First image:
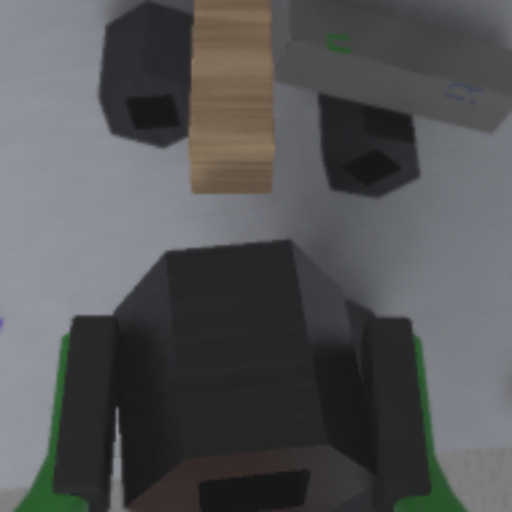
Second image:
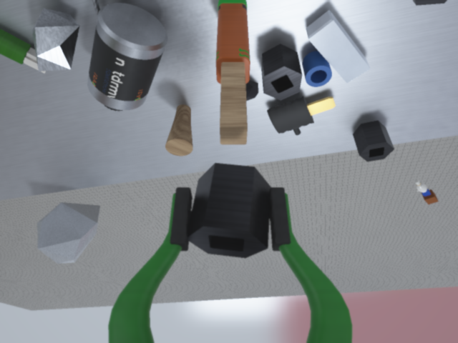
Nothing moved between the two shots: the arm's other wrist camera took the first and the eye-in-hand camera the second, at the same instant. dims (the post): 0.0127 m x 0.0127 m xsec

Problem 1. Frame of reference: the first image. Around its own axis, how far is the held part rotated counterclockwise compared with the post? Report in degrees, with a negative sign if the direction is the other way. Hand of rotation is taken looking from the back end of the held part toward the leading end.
0
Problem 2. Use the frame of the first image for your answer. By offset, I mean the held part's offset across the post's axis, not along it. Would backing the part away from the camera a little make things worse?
No
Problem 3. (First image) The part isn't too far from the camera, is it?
No, it isn't.
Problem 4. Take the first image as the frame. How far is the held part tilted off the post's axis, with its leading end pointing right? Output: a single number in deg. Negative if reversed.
-7
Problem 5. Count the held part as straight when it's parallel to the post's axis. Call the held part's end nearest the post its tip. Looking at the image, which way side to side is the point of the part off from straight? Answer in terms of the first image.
Left
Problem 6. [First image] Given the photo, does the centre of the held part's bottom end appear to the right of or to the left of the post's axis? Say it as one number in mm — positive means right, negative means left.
0
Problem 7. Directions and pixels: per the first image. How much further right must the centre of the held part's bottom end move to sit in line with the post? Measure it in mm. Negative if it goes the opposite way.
0
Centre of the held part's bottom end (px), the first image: (228, 298)
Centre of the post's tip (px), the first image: (231, 169)
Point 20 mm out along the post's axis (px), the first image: (230, 281)
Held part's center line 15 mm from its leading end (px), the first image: (241, 400)
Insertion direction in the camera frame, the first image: [0.00, -0.83, 0.56]
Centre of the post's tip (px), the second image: (233, 135)
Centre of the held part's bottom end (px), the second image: (234, 182)
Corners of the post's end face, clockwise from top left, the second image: (219, 126), (247, 126), (246, 144), (220, 144)
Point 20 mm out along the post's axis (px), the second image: (233, 171)
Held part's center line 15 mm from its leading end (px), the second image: (230, 214)
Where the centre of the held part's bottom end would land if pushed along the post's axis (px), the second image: (234, 139)
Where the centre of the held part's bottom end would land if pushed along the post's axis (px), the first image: (229, 158)
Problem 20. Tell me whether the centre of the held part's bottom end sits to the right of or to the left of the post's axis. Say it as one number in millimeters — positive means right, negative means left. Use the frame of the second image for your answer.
0
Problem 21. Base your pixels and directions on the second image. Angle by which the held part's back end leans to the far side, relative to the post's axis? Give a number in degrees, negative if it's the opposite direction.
0
